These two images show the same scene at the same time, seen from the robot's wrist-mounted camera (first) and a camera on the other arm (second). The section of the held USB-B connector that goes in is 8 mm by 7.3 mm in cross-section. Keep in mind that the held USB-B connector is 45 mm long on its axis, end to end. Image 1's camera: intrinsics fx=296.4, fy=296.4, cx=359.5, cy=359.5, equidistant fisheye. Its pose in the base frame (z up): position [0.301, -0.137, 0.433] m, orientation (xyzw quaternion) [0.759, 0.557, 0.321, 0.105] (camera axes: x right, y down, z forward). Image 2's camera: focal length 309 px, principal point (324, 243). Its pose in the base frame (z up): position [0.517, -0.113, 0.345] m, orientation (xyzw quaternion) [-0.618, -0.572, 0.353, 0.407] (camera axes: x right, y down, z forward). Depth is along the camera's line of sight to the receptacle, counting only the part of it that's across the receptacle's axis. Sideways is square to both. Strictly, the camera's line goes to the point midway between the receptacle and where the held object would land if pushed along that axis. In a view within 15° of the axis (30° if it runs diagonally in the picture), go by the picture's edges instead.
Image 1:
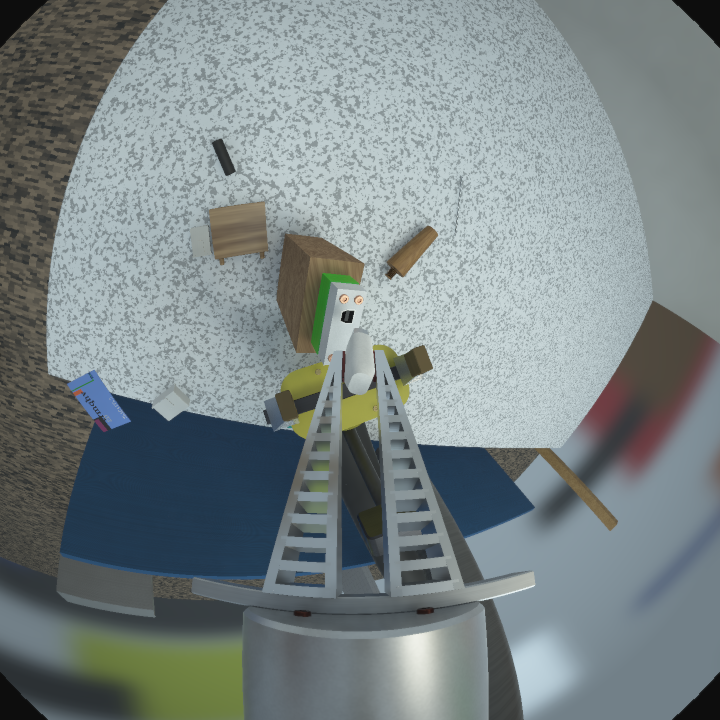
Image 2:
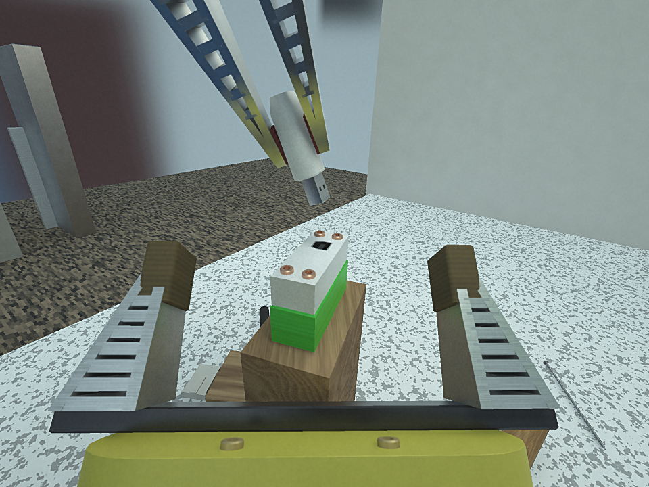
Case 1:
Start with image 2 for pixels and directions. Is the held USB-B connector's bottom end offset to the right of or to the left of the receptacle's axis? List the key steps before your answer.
Tip at (319, 201), receptacle at (321, 245)
Gap along the axis ≈ 21.6 mm
Pushed straight in, it lands at (318, 245)
Its miss has a component of 3.0 px to the left
Scale that way ≈ 2.12 px/mm
Offset = 3.0 / 2.12 = 1.4 mm
So: Left

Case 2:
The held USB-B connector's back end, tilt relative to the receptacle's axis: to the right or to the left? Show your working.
Tip at (319, 201)
30 mm back along its center line: (295, 133)
If it were straight, that would be at (321, 129)
The difference has a component of 26.0 px to the left
At about 2.47 px/mm, that's 26.0 / 2.47 = 10.5 mm
Its back end leans asin(10.5 / 30) = 20° that way, so its tip points to the right
So: Left

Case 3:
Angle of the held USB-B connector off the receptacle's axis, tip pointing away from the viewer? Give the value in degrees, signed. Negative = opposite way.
-5
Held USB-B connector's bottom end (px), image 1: (358, 334)
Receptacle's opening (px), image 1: (347, 316)
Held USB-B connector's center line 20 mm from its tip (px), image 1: (359, 353)
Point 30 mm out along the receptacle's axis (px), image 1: (367, 339)
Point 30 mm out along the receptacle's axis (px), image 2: (323, 182)
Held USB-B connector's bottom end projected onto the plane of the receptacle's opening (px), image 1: (345, 318)

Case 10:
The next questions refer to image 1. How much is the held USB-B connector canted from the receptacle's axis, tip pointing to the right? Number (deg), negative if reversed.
16

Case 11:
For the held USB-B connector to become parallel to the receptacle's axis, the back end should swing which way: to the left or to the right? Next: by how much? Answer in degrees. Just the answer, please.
Right, 16°
